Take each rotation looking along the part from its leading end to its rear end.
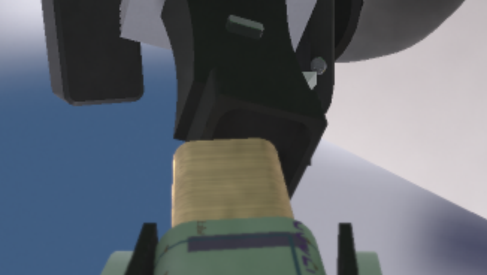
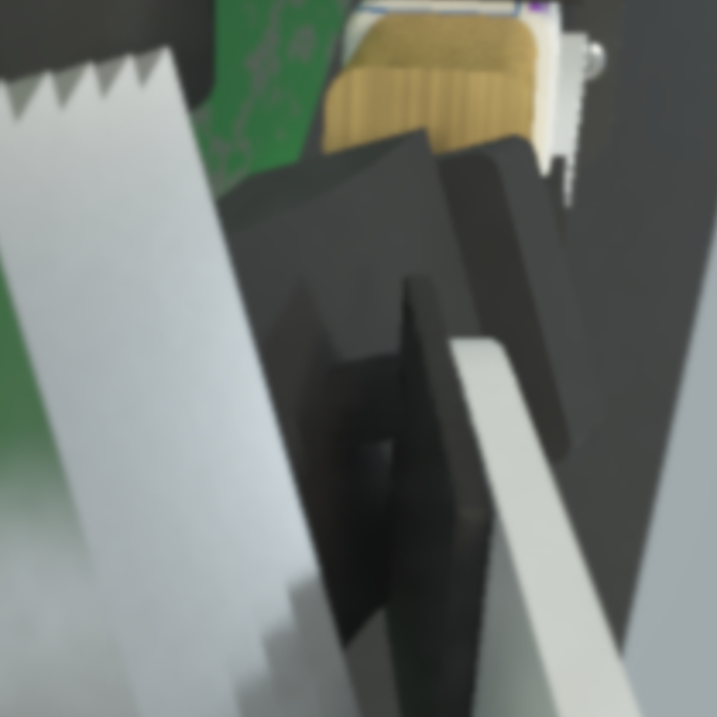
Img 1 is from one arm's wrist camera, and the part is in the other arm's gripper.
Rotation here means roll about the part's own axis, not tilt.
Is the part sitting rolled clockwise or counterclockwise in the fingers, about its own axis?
Clockwise
